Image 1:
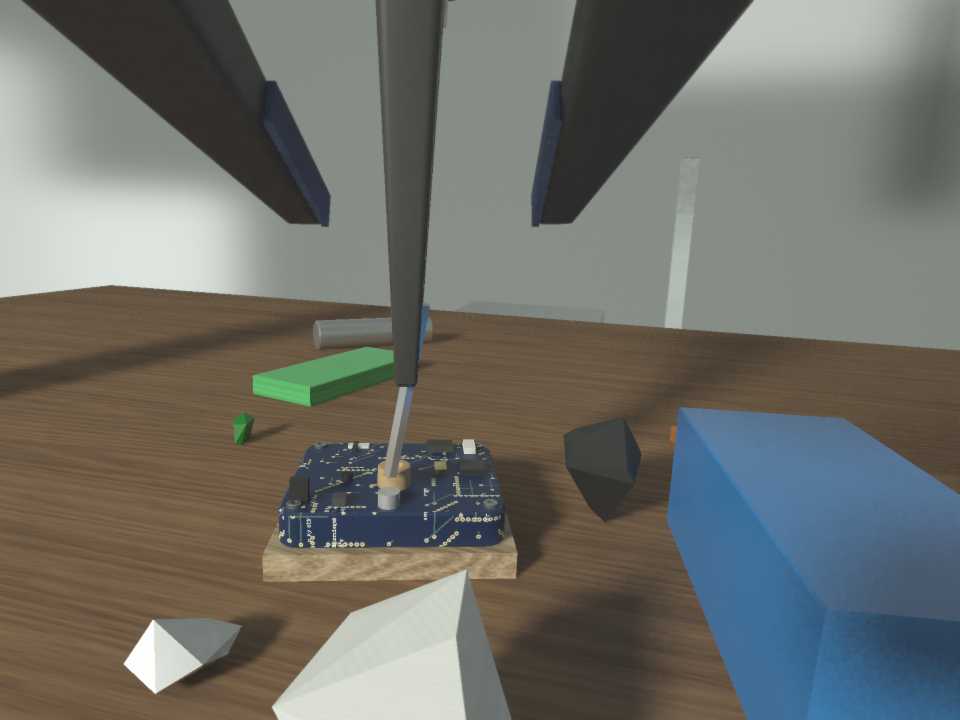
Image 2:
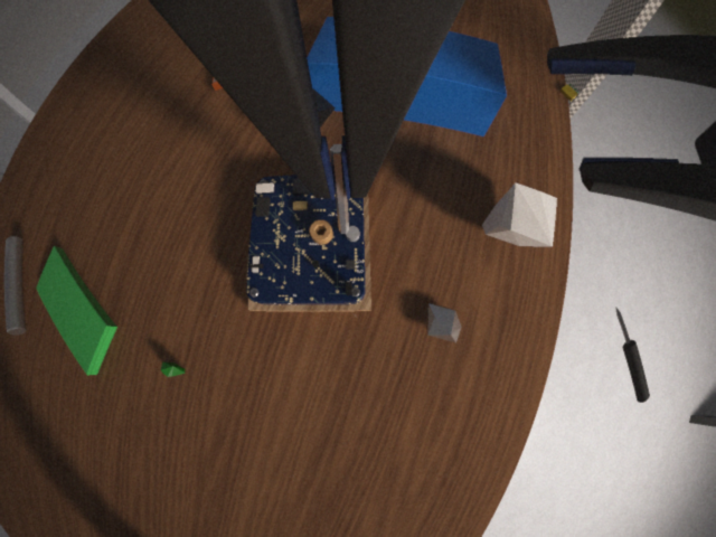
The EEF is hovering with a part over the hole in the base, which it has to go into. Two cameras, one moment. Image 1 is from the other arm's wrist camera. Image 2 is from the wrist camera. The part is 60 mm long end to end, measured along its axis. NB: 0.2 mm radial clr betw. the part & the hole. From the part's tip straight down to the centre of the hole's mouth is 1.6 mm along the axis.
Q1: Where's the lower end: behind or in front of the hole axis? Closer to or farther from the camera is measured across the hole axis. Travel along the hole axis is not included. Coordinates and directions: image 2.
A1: In front
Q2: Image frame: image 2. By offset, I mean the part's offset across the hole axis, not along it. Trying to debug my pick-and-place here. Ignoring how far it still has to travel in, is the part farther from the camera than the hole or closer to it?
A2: Closer
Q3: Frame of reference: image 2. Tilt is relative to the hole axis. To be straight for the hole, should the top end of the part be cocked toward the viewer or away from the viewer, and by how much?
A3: Toward the viewer, 9°
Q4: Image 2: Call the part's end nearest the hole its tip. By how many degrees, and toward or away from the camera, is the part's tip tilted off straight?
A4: 9 degrees, toward the camera.
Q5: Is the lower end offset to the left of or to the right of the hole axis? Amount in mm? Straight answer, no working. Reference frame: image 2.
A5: Right, 11.9 mm
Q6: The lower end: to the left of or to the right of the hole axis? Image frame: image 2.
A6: Right
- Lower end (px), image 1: (389,475)
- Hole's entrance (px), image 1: (394,465)
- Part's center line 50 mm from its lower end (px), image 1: (417,334)
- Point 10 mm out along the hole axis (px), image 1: (394,438)
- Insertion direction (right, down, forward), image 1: [-0.04, 0.98, 0.20]
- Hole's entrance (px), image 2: (320,229)
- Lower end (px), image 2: (344,230)
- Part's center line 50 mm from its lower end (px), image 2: (338,167)
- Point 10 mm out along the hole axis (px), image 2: (317,223)
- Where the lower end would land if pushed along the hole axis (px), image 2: (344,231)
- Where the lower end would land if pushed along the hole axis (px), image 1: (389,479)
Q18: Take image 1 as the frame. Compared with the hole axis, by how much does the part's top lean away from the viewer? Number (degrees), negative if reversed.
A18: -1
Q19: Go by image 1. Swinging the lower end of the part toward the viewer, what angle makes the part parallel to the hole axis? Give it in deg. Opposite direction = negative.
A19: 1
